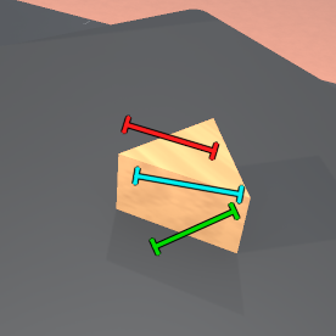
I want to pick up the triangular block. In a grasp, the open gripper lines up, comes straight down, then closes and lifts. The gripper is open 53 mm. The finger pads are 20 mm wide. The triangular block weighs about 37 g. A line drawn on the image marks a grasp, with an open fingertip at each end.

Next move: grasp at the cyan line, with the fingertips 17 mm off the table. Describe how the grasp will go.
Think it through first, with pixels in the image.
Open fingertips: (136, 175) and (240, 194)
Way in: a finger hits the triangular block at (128, 155).
Answer: A finger hits the triangular block on the way in.
